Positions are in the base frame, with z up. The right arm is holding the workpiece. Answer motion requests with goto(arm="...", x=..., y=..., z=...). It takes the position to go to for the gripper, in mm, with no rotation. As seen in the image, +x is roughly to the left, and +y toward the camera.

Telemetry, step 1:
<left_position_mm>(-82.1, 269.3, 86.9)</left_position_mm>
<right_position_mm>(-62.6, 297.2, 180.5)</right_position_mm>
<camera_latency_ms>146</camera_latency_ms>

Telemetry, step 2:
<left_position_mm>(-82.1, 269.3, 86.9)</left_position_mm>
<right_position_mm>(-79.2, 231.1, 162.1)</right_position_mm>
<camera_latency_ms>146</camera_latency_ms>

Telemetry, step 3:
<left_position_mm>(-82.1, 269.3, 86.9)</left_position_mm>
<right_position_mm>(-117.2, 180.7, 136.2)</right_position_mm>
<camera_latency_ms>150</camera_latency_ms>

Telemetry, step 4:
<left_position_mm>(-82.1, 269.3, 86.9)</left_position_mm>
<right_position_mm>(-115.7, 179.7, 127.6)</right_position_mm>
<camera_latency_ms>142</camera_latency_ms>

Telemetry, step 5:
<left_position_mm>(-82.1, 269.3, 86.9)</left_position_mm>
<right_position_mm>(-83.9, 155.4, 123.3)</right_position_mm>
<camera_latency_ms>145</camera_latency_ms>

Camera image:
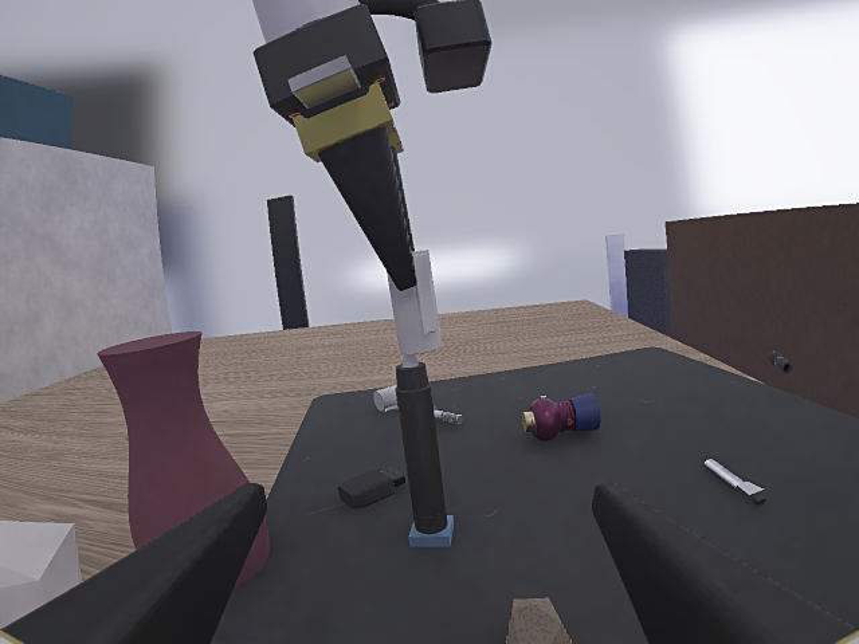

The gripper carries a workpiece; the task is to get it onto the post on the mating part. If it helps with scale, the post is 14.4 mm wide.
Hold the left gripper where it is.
goto(arm="left", x=-82.1, y=269.3, z=86.9)
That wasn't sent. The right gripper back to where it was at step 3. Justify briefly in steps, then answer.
Now at (-83.9, 155.4, 123.3)
Move by (-33.3, 25.3, 12.9)
x: -83.9 - 33.3 = -117.2
y: 155.4 + 25.3 = 180.7
z: 123.3 + 12.9 = 136.2
Answer: goto(arm="right", x=-117.2, y=180.7, z=136.2)
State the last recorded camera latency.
145 ms
